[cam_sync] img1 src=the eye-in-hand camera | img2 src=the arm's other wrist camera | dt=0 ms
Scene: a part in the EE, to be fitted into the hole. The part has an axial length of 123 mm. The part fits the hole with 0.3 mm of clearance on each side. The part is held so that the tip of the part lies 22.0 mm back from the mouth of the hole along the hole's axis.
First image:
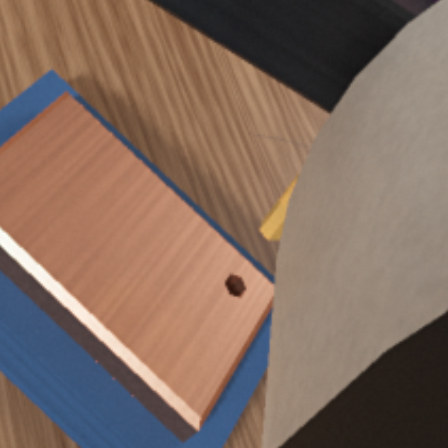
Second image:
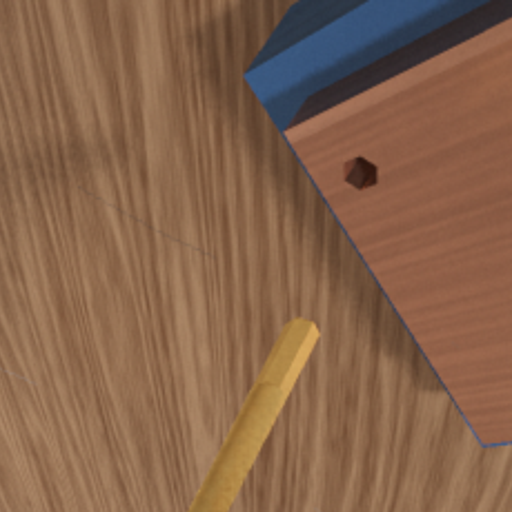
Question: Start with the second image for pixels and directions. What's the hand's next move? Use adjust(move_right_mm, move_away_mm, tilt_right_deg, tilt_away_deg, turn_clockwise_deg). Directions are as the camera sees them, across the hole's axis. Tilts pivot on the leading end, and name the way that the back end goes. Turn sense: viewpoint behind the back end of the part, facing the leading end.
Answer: adjust(-5.4, 0.7, -7, -1, 16)
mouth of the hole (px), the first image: x=235, y=285
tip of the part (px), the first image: x=270, y=230
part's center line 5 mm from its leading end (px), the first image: x=281, y=216
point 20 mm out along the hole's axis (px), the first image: x=288, y=239
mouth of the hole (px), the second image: x=360, y=173
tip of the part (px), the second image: x=303, y=327
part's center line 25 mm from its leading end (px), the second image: x=216, y=494
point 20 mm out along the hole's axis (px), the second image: x=275, y=297
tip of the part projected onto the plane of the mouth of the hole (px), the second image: x=397, y=190
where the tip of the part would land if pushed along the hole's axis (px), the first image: x=212, y=282
